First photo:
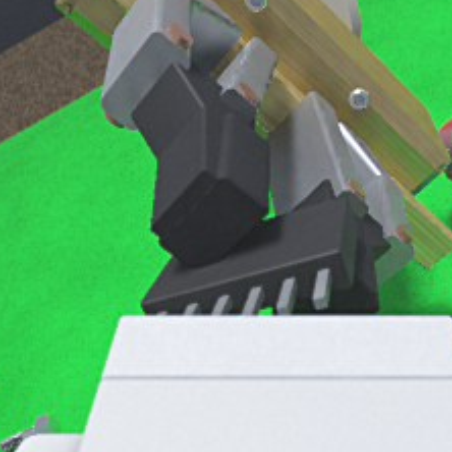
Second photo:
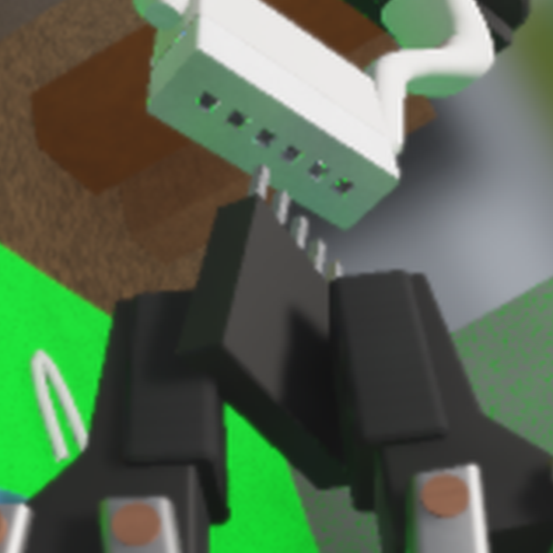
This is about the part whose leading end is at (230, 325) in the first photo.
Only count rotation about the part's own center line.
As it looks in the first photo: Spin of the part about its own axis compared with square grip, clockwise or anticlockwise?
clockwise
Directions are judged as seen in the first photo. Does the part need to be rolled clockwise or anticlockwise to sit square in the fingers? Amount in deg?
anticlockwise, 28 degrees
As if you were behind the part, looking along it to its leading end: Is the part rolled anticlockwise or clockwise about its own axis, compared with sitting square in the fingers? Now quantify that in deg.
anticlockwise, 28 degrees
